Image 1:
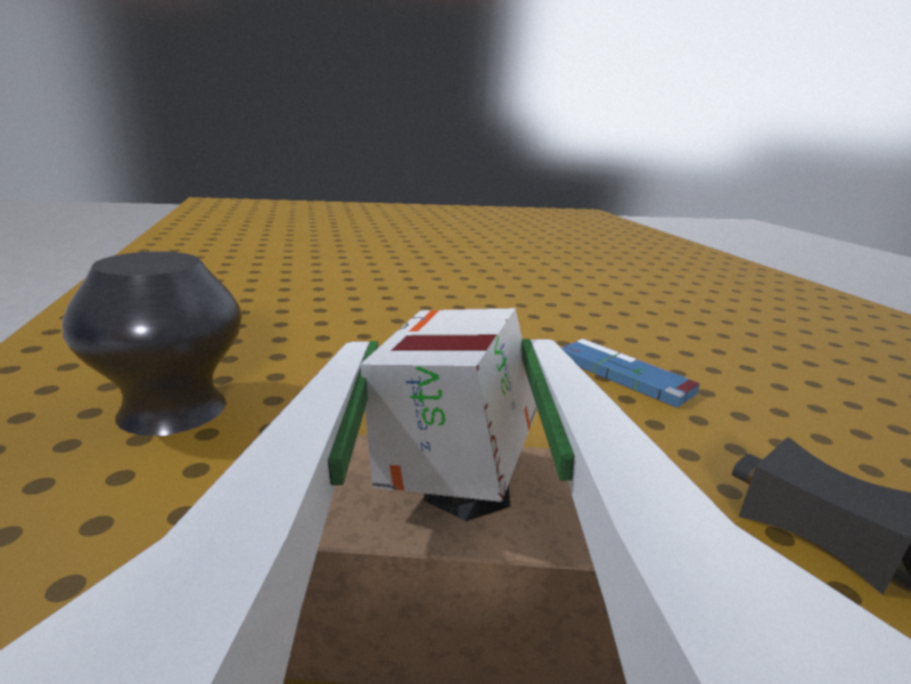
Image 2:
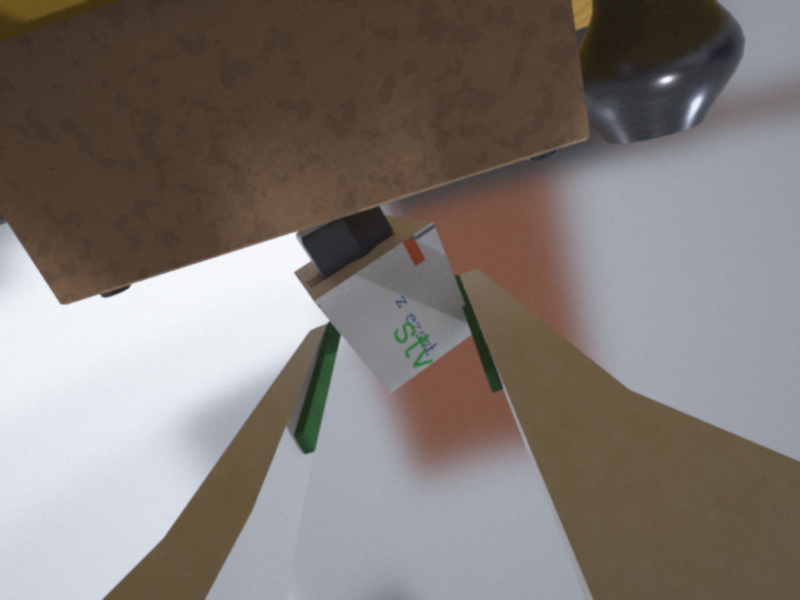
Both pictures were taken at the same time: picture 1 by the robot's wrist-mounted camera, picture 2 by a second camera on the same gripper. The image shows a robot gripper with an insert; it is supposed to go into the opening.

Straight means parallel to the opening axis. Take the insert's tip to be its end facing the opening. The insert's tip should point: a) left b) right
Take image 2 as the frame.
b

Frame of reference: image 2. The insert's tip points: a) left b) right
a

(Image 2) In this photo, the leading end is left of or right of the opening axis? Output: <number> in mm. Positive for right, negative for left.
0.1

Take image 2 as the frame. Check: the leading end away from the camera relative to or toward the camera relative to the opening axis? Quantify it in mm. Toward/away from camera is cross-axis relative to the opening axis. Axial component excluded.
0.2 mm away

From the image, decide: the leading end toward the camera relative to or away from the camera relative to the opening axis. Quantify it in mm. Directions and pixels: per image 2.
0.2 mm away

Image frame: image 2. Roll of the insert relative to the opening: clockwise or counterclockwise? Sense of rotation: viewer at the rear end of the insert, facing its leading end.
clockwise
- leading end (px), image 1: (467, 478)
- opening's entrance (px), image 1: (467, 487)
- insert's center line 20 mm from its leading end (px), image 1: (453, 392)
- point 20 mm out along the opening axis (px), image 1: (474, 402)
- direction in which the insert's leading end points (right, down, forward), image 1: [0.14, 0.92, 0.37]
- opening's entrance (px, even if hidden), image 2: (327, 203)
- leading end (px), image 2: (331, 214)
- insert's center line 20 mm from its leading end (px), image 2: (383, 297)
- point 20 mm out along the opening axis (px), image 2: (361, 296)
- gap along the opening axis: 2.2 mm
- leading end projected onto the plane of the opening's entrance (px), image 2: (327, 203)
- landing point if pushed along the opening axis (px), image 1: (467, 486)
